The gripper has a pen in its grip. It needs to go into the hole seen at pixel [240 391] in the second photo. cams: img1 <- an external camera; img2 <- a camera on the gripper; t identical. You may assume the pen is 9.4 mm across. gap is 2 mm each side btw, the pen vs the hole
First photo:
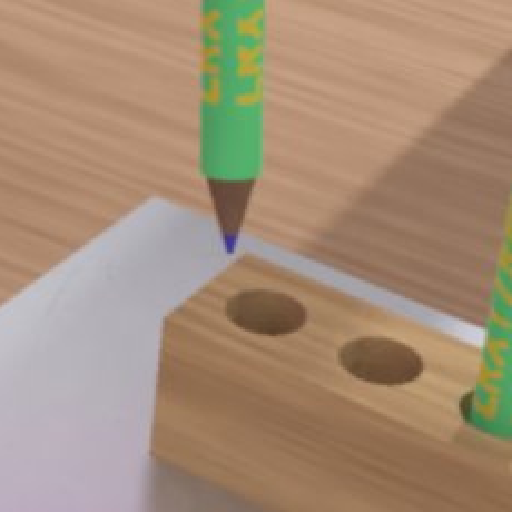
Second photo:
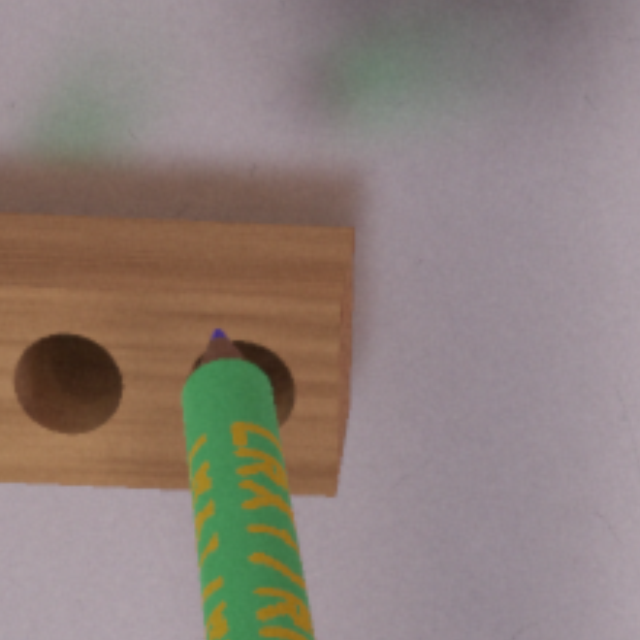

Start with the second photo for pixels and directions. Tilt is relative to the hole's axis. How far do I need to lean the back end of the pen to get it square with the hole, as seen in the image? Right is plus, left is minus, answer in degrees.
-14°
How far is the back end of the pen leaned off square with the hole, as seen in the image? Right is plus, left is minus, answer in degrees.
14°
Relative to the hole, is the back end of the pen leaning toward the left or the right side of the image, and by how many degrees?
Toward the right side, 14 degrees
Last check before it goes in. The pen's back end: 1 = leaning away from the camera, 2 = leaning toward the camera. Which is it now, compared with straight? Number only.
1
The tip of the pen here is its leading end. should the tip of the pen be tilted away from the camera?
yes
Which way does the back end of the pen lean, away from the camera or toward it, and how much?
Away from the camera, 6 degrees.
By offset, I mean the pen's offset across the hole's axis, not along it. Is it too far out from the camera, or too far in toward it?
Too far in toward the camera, 15 mm.
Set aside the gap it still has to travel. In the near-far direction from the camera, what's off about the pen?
It's too near the camera.
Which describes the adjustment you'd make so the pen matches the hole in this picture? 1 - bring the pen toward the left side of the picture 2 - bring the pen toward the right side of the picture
2
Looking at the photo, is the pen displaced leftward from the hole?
Yes
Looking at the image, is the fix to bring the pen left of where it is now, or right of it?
The fix is to bring it right.
